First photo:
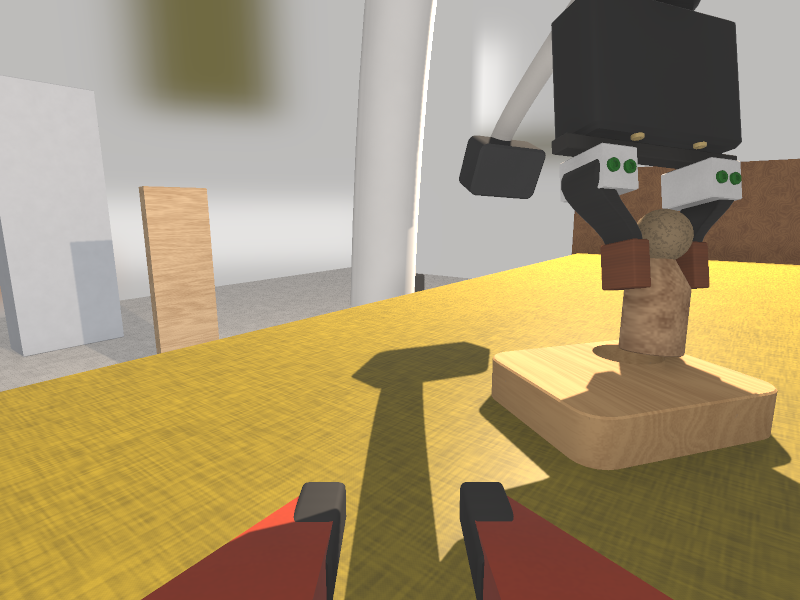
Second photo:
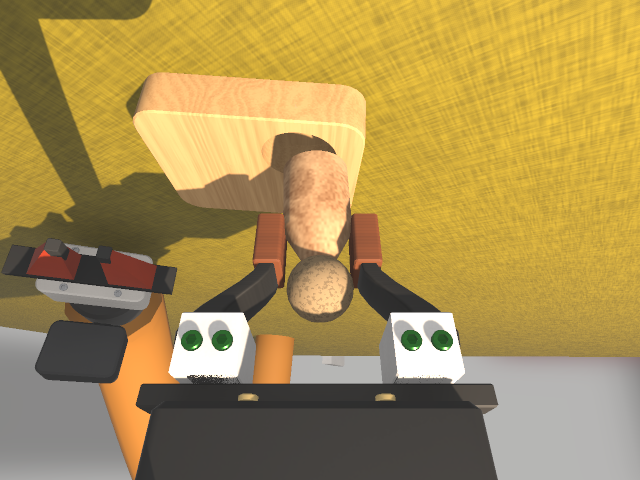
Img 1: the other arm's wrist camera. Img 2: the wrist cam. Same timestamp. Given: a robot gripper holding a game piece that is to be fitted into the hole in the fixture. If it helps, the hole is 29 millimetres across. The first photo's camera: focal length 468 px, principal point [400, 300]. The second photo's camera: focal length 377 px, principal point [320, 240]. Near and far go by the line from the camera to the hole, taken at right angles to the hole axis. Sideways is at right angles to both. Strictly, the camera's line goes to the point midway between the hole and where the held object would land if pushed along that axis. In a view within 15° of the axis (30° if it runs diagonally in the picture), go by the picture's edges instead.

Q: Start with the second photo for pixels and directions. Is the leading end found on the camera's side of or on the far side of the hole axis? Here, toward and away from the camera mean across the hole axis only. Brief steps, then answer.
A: The second photo: leading end at [315, 170], hole at [299, 156]
The first photo: leading end at [650, 351], hole at [627, 353]
Let g be the gap along the axis, d the offset away from the second photo's camera, and s the offset to the right in the second photo
s ≈ 6.7 mm
In the second photo it looks 4.8 mm out along the axis: 0.82 g + 0.57 d - 0.02 s = 4.8
In the first photo it looks 2.2 mm out along the axis: 0.96 g - 0.21 d + 0.18 s = 2.2
Solving: g = 2.2 mm, d = 5.5 mm
So: far side

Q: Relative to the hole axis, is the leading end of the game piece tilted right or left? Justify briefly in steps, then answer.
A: Leading end at [315, 170]
50 mm back along its center line: [320, 289]
If it were straight, that would be at [305, 293]
The difference has a component of 13.8 px right
At about 2.92 px/mm, that's 13.8 / 2.92 = 4.7 mm
Its tail end leans asin(4.7 / 50) = 5° that way, so its leading end points left
So: left

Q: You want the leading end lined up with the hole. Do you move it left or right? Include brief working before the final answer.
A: Leading end at [315, 170], hole at [299, 156]
Gap along the axis ≈ 2.2 mm
Pushed straight in, it lands at [315, 166]
Its miss has a component of 17.2 px right
Scale that way ≈ 2.55 px/mm
Offset = 17.2 / 2.55 = 6.7 mm
So: left

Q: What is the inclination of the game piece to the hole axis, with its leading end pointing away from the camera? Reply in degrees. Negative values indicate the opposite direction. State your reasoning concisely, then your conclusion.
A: Leading end at [315, 170]
50 mm back along its center line: [320, 289]
If it were straight, that would be at [305, 293]
The difference has a component of 3.7 px towards the camera
At about 0.75 px/mm, that's 3.7 / 0.75 = 4.9 mm
Its tail end leans asin(4.9 / 50) = 6° that way, so its leading end points away from the camera
So: 6

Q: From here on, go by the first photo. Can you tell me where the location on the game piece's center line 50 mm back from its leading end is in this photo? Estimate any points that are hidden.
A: [662, 234]

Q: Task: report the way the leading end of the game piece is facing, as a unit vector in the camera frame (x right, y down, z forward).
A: [-0.06, 1.00, 0.07]

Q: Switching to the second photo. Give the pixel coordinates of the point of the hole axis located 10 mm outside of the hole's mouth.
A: [297, 178]

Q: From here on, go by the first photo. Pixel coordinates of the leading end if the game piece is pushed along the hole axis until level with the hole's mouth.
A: [649, 356]

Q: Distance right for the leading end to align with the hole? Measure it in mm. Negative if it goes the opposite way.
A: -8.6

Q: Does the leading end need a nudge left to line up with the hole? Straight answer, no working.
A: yes
